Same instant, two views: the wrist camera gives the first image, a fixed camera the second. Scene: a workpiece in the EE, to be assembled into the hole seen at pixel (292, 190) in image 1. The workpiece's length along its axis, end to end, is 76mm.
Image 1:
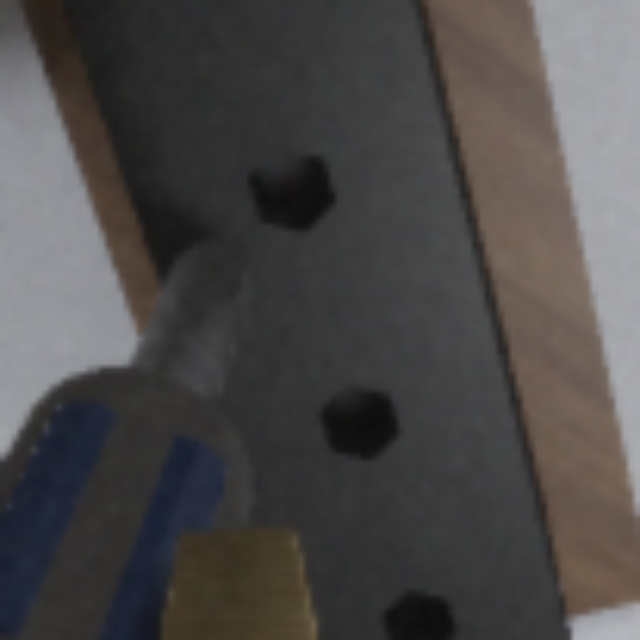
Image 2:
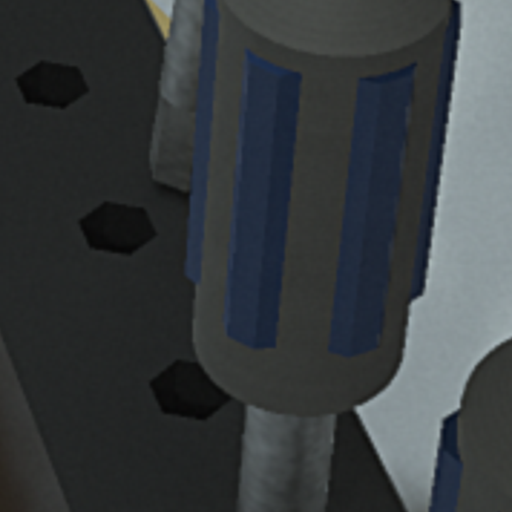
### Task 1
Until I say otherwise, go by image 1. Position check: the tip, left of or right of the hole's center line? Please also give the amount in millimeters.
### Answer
left, 5.2 mm
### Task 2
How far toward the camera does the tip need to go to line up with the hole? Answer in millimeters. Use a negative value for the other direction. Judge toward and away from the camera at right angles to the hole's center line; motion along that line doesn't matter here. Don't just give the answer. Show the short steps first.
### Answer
Image 1: tip at (217, 274), hole at (292, 190)
Image 2: tip at (182, 172), hole at (117, 228)
Let g be the gap along the axis, d the offset away from image 1's camera, and s the offset to the right in image 1
s ≈ -5.2 mm
In image 1 it looks 8.0 mm out along the axis: 0.27 g + 0.96 d + 0.05 s = 8.0
In image 2 it looks 5.8 mm out along the axis: 0.73 g + 0.68 d + 0.07 s = 5.8
Solving: g = 0.6 mm, d = 8.4 mm
So: 8.4
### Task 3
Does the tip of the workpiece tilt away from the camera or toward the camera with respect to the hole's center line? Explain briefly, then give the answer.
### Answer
If it were straight, the workpiece would be seen about 19° from end-on
It's seen about 25° from end-on
Its tail end leans 25 - 19 = 6° away from the camera, so its tip points toward the camera
So: toward
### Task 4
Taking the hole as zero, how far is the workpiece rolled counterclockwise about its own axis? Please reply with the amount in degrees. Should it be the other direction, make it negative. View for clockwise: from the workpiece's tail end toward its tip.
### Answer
-12
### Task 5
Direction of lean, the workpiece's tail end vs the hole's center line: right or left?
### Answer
left
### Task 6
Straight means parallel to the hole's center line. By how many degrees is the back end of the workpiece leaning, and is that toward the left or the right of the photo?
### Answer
5°, toward the left.
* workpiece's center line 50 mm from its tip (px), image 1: (97, 568)
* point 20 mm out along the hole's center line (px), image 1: (284, 263)
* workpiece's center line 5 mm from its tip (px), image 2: (189, 131)
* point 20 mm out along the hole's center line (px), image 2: (124, 69)
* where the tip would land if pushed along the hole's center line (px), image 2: (181, 176)
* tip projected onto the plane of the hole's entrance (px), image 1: (217, 272)
